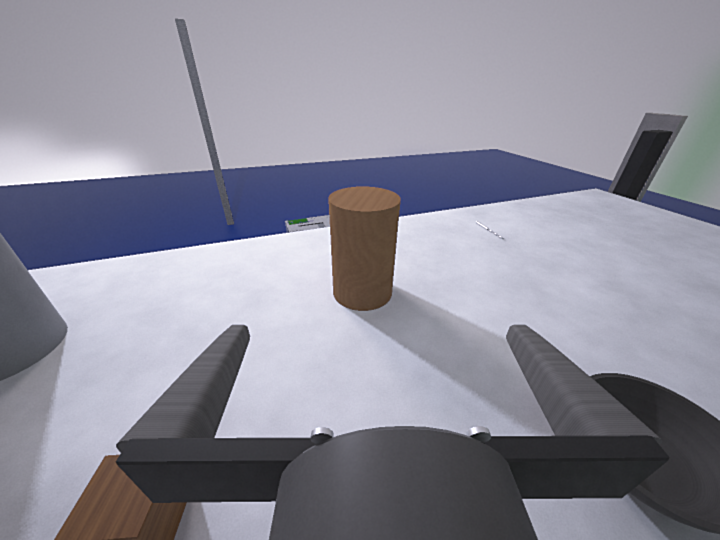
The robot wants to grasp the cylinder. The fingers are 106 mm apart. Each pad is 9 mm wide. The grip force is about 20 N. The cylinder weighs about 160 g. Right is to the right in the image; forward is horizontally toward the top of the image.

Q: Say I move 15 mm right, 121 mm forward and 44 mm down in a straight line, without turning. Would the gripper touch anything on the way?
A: No.
